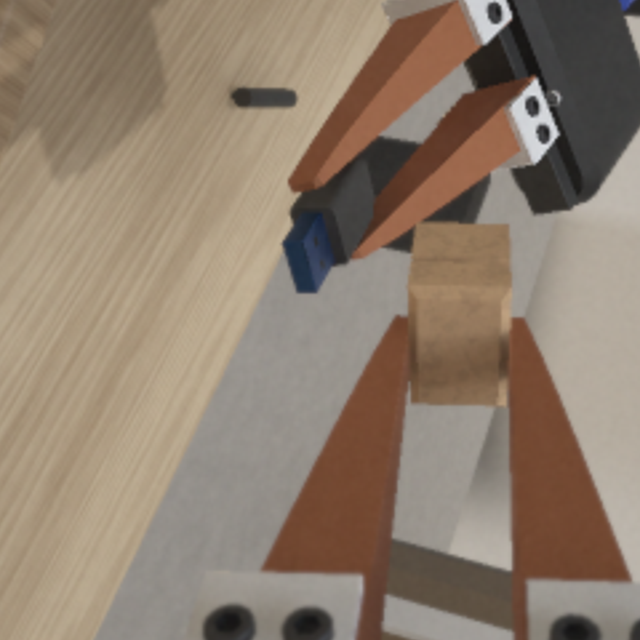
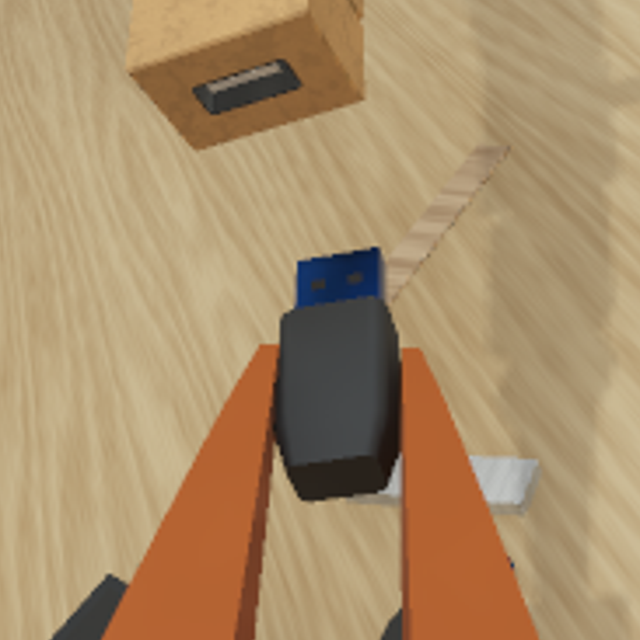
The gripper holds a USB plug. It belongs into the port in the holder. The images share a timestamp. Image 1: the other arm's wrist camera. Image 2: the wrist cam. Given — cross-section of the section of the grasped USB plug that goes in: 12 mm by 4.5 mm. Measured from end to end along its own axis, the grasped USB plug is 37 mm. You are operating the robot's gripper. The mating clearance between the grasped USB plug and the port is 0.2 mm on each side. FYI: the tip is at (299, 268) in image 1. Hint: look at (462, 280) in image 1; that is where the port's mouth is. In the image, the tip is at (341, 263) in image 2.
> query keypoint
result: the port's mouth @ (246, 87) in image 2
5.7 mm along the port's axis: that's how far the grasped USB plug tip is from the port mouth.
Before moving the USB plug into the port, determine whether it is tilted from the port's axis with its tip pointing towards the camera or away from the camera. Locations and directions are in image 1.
Away
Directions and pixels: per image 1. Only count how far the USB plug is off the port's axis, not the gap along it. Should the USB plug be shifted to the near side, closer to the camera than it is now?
Yes
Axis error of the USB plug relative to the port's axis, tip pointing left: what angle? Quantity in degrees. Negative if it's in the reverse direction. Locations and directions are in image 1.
+8.8
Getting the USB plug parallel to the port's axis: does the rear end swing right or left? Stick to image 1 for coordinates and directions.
Left
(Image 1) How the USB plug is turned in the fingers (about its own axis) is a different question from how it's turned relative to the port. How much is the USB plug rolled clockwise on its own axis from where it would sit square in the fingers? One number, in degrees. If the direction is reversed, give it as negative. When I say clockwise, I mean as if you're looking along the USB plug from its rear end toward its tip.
-15.0
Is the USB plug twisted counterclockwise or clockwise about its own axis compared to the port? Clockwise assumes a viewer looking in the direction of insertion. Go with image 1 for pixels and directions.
Clockwise
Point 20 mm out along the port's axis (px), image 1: (464, 231)
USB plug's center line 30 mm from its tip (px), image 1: (344, 195)
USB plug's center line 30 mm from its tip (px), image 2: (338, 432)
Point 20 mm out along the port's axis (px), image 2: (240, 217)
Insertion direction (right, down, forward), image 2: [-0.01, -0.86, 0.51]
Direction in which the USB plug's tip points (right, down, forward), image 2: [0.01, -0.76, 0.66]
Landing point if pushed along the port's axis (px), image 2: (341, 230)
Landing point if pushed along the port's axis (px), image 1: (294, 283)
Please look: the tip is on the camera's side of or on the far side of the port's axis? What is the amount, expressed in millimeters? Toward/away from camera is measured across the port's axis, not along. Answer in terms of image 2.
Far side, 29 mm
